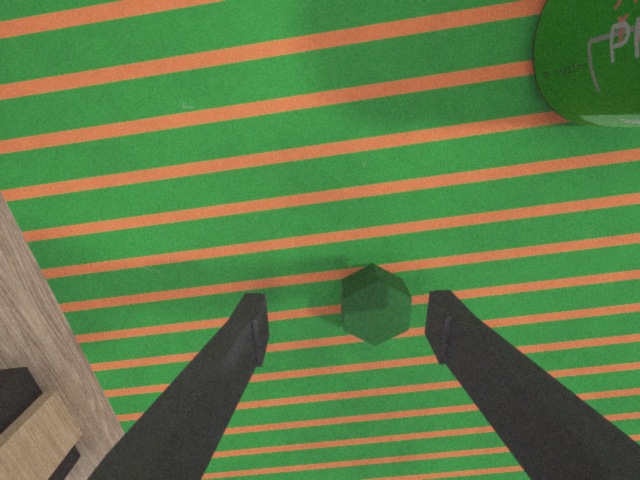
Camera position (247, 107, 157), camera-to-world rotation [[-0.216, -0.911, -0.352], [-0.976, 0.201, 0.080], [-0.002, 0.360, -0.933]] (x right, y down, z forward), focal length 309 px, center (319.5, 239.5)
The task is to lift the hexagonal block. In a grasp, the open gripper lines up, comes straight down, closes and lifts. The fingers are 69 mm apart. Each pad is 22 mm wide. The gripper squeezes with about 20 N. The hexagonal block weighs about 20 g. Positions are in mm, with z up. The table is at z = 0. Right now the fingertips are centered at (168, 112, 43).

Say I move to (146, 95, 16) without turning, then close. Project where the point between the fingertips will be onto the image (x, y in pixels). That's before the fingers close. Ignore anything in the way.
(382, 311)

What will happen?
It's held firmly, and lifts cleanly.
